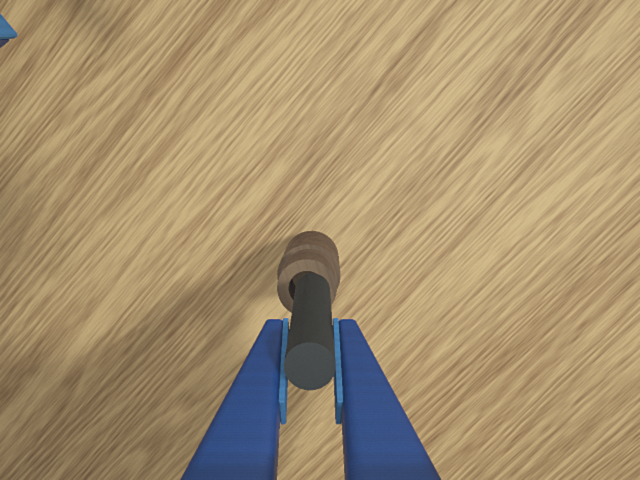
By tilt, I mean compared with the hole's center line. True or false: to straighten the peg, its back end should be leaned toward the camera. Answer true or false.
true
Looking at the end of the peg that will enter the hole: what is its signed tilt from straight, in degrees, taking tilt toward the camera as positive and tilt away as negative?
2°
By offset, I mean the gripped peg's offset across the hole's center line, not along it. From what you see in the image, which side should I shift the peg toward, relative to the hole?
The left
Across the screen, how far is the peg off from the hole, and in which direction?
2 mm to the right
